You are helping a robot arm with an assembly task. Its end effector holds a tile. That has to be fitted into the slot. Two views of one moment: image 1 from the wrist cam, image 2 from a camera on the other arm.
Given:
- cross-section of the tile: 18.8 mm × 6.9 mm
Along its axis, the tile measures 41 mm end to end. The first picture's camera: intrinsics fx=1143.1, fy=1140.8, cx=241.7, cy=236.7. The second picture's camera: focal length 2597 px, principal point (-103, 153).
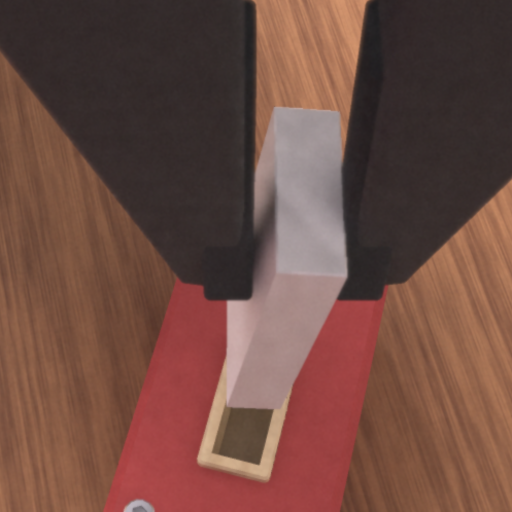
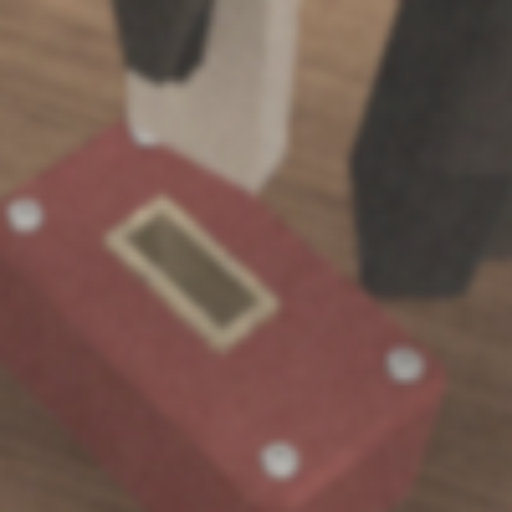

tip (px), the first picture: (253, 339)
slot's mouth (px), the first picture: (251, 399)
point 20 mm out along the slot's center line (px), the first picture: (257, 348)
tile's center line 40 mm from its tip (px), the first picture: (308, 191)
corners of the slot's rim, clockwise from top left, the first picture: (243, 337), (289, 348), (259, 465), (211, 453)
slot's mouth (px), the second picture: (191, 268)
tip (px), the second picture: (205, 140)
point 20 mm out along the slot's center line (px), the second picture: (206, 180)
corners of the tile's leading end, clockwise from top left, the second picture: (157, 87), (284, 155), (255, 194), (127, 124)
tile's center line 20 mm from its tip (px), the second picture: (209, 47)
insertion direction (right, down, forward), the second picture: [0.00, 0.60, 0.80]
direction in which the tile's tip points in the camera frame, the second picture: [0.07, 0.55, 0.83]
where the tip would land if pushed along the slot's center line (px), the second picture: (186, 259)
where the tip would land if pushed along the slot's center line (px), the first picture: (245, 408)

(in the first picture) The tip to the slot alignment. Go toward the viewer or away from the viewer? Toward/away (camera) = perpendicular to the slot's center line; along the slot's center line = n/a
away

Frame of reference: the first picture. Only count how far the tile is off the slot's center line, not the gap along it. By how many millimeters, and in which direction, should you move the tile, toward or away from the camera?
2 mm away from the camera

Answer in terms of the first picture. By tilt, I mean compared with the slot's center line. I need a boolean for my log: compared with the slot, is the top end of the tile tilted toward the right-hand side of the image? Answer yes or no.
yes

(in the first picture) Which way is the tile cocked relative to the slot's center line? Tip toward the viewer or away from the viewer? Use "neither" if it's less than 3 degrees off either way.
neither

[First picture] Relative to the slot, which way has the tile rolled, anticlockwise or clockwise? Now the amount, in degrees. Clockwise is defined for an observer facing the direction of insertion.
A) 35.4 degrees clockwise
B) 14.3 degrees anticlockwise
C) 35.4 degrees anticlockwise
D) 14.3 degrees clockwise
B

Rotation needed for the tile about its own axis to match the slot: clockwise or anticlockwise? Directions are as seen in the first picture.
clockwise
